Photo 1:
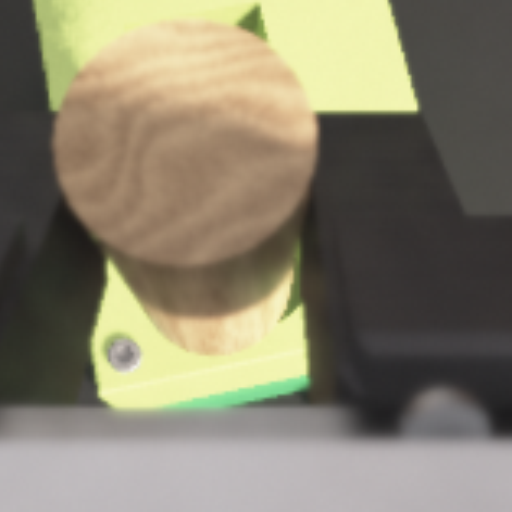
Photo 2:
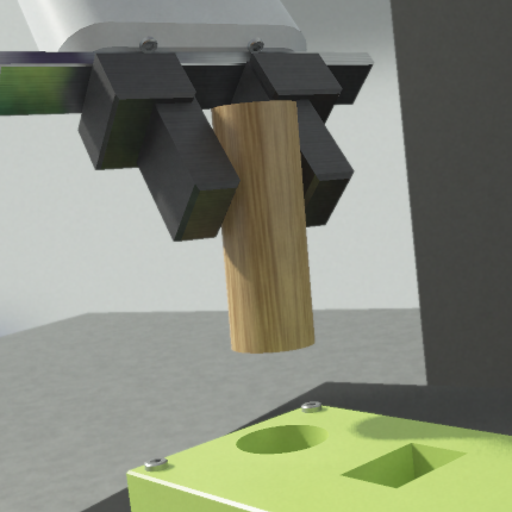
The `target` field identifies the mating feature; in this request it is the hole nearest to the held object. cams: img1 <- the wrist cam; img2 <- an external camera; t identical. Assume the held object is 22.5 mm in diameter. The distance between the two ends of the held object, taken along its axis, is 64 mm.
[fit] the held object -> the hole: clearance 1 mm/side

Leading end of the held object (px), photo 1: (214, 280)
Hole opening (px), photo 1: (245, 261)
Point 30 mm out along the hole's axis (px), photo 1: (251, 217)
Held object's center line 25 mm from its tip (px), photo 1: (206, 242)
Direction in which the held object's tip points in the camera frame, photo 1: [0.00, 0.28, 0.96]
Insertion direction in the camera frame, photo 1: [-0.04, 0.28, 0.96]
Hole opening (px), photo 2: (282, 438)
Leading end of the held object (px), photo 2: (273, 345)
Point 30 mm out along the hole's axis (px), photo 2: (269, 326)
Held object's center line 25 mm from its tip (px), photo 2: (265, 252)
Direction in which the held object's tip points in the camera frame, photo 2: [0.08, 0.99, 0.09]
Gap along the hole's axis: 23.1 mm
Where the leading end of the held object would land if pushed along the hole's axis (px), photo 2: (283, 428)
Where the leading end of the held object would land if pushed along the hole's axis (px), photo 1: (215, 307)
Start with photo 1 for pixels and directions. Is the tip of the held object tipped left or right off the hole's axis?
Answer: Right
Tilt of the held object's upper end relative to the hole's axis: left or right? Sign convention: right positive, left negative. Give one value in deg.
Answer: -2
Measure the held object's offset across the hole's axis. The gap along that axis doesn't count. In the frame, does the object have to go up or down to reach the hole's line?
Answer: It has to go up in the frame.
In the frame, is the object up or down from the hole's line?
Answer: It's down from the line in the frame.
